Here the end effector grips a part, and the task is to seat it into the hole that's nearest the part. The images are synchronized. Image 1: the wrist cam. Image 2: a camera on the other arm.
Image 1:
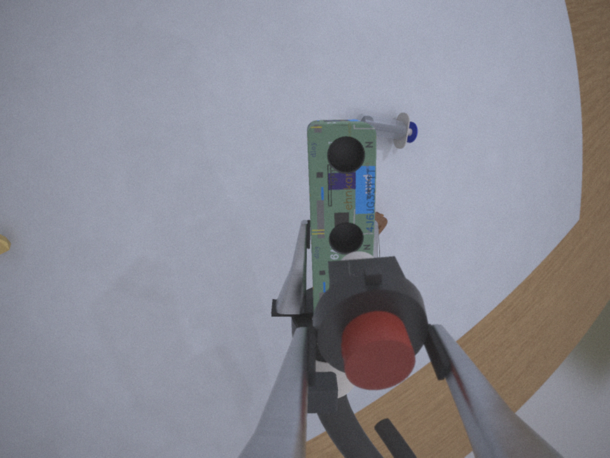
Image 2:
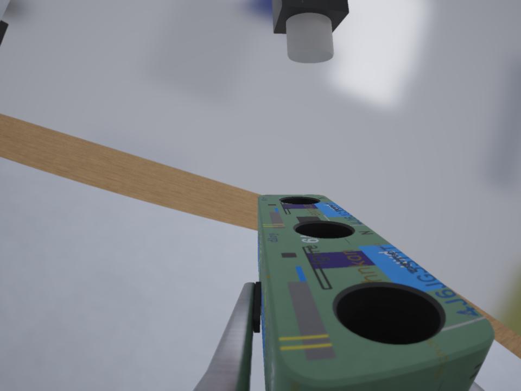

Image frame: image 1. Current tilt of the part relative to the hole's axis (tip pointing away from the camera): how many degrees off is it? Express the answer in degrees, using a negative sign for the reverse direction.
1.7

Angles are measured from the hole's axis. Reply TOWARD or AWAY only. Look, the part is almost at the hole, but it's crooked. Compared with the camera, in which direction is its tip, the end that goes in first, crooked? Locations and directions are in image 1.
AWAY

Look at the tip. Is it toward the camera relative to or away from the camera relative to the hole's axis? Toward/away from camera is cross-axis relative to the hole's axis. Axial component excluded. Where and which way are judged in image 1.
toward
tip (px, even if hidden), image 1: (357, 269)
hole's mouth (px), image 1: (346, 238)
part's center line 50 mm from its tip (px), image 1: (374, 340)
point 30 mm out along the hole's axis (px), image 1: (352, 259)
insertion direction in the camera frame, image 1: [0.00, -0.38, 0.93]
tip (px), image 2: (310, 56)
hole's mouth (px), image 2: (324, 228)
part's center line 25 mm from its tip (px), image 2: (307, 5)
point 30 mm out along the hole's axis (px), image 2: (327, 147)
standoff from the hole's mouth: 68 mm
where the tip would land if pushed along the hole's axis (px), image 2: (309, 218)
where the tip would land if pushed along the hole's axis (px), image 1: (342, 217)
